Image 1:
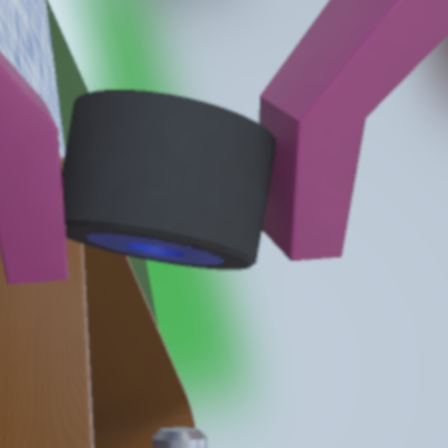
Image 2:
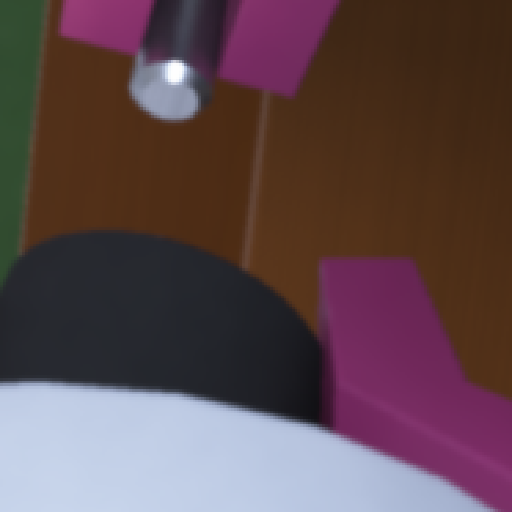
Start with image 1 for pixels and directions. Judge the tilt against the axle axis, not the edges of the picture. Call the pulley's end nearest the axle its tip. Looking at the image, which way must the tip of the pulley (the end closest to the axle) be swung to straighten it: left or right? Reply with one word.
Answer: right

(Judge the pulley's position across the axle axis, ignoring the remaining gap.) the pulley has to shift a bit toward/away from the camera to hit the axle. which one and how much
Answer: toward, 2.2 mm

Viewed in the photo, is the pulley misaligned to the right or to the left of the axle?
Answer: Left

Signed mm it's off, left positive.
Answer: 4.0 mm
